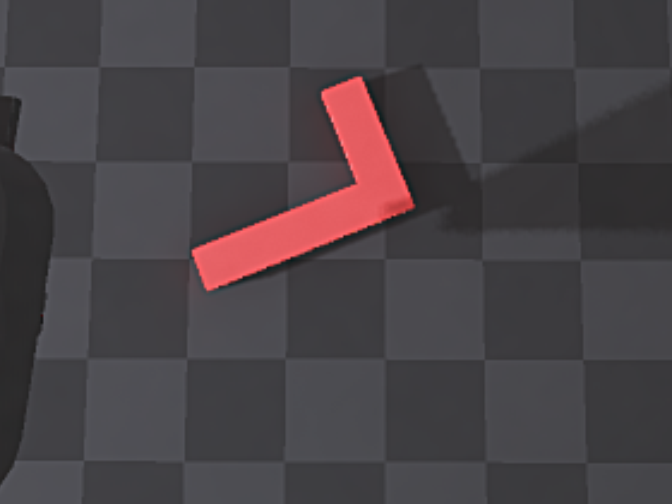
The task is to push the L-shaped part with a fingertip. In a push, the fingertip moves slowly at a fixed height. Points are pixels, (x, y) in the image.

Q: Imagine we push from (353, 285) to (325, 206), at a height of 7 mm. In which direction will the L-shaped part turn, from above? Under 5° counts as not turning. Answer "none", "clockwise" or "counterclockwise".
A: none
